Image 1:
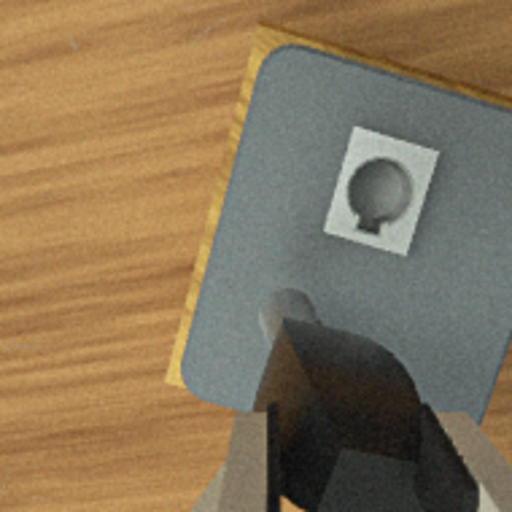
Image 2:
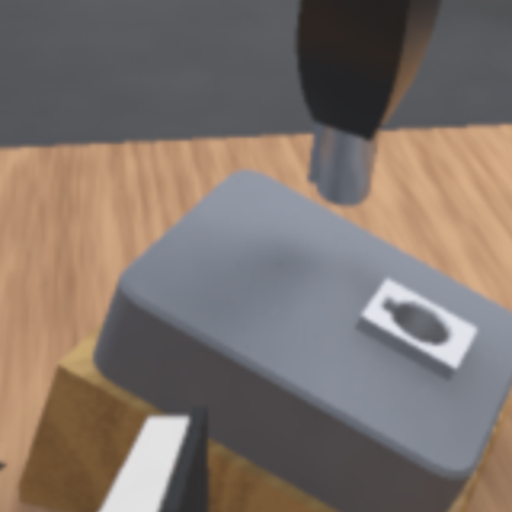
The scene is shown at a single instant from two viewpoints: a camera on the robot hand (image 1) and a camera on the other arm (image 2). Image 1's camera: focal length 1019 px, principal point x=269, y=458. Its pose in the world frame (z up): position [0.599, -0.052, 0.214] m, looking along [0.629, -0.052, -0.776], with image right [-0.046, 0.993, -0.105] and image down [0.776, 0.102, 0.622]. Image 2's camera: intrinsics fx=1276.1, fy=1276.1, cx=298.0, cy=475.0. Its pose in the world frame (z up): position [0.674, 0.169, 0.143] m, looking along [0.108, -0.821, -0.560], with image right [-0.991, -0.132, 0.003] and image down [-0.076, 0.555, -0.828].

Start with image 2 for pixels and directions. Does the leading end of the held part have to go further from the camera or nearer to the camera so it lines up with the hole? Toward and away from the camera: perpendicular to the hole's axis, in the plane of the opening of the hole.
nearer
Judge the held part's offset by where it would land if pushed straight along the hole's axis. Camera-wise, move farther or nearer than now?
Nearer
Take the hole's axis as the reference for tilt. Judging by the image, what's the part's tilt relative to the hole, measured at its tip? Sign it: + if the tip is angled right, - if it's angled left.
12°
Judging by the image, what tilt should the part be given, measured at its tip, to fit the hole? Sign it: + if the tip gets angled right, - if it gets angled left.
-12°
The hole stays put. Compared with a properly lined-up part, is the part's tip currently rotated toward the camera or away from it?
The tip is rotated 13° away from the camera.
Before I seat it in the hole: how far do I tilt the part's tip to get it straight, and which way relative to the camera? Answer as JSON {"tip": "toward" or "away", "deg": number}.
{"tip": "toward", "deg": 13}
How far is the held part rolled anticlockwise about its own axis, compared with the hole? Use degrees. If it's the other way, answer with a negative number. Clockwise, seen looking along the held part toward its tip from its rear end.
-1
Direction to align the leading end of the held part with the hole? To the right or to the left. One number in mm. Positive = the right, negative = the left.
24
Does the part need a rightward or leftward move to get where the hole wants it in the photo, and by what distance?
Rightward, 24 mm
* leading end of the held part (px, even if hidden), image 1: x=286, y=313
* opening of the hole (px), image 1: x=380, y=192
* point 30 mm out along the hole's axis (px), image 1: x=400, y=200
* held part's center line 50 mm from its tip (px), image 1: x=349, y=454
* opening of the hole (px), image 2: x=420, y=322
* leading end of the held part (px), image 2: x=342, y=190
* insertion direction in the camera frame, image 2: [-0.36, 0.69, 0.62]
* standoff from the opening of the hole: 10 mm
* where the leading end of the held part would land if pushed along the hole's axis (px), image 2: x=322, y=233
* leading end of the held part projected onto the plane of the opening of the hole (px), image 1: x=285, y=305
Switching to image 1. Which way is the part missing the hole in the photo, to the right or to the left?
It's missing it to the left.
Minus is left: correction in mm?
18 mm
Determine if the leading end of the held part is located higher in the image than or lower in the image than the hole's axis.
lower
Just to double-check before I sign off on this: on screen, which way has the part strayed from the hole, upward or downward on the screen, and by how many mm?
Downward, 21 mm
